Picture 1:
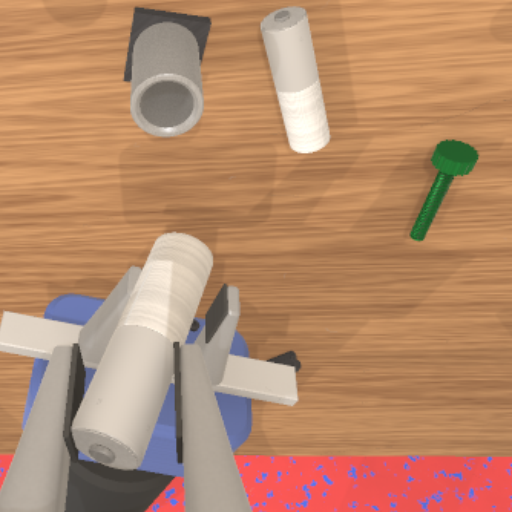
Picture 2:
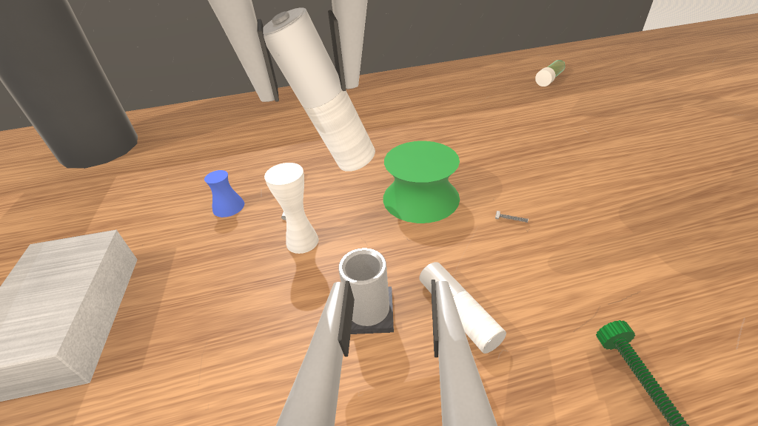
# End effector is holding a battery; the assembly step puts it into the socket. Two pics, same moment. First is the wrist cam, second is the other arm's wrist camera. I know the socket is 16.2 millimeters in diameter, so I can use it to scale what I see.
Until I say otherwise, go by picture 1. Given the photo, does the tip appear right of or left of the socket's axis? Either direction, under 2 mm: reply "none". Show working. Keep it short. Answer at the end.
Tip at (183,253), socket at (166,107)
Gap along the axis ≈ 58.2 mm
Pushed straight in, it lands at (177,112)
Its miss has a component of 10.5 px right
Scale that way ≈ 3.36 px/mm
Offset = 10.5 / 3.36 = 3.1 mm
So: right
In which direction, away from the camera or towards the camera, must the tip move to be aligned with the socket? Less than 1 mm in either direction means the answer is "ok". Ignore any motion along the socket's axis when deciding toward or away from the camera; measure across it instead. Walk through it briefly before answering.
Picture 1: tip at (183,253), socket at (166,107)
Picture 2: tip at (357,158), socket at (362,264)
Let g be the gap along the axis, d the offset away from picture 1's camera, and s the offset to the right in picture 1
s ≈ 3.1 mm
In picture 1 it looks 33.3 mm out along the axis: 0.55 g + 0.84 d - 0.01 s = 33.3
In picture 2 it looks 37.7 mm out along the axis: 0.67 g - 0.74 d + 0.07 s = 37.7
Solving: g = 57.9 mm, d = 1.8 mm
So: towards
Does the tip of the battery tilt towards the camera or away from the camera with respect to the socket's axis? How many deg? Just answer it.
towards, 1°
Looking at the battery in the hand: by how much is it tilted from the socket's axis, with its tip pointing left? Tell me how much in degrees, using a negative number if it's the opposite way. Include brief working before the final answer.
Tip at (183,253)
50 mm back along its center line: (103,450)
If it were straight, that would be at (192,463)
The difference has a component of 90.1 px left
At about 5.66 px/mm, that's 90.1 / 5.66 = 15.9 mm
Its tail end leans asin(15.9 / 50) = 19° that way, so its tip points right
So: -19
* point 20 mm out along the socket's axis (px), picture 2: (358,233)
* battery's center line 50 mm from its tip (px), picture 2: (281,20)
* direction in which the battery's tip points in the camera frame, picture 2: [0.37, 0.64, 0.67]
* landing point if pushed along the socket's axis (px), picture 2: (369,266)
